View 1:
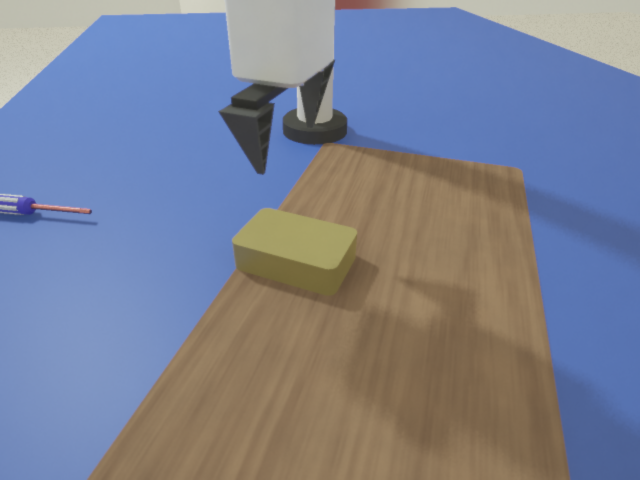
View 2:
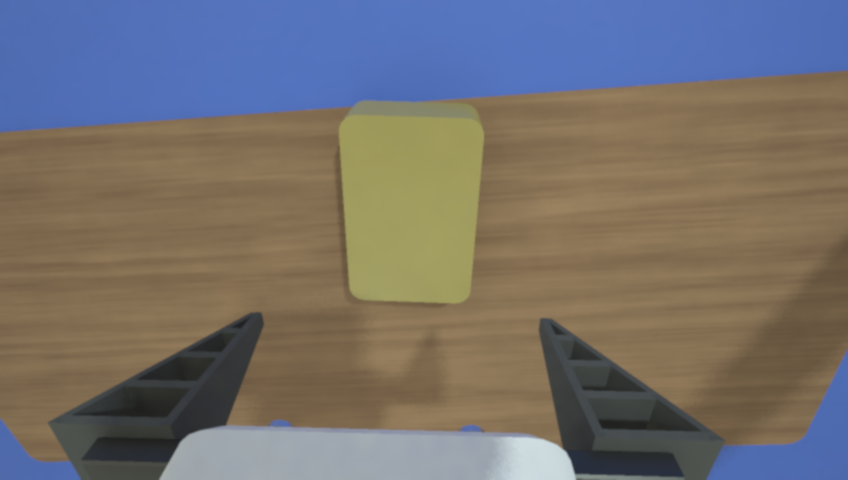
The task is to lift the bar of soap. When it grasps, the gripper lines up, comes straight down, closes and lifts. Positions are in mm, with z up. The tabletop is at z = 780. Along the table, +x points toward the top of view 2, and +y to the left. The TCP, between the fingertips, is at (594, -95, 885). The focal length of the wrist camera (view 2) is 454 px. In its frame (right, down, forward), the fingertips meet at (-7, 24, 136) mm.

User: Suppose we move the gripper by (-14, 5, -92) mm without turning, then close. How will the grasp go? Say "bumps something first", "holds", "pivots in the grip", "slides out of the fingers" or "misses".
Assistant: holds

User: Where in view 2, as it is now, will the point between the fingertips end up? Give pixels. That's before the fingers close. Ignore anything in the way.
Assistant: (405, 224)

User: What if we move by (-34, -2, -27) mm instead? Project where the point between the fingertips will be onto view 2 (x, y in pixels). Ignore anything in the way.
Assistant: (412, 346)

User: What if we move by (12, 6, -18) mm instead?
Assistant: (383, 255)

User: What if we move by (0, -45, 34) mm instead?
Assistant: (581, 417)

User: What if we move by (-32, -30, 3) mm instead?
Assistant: (492, 406)
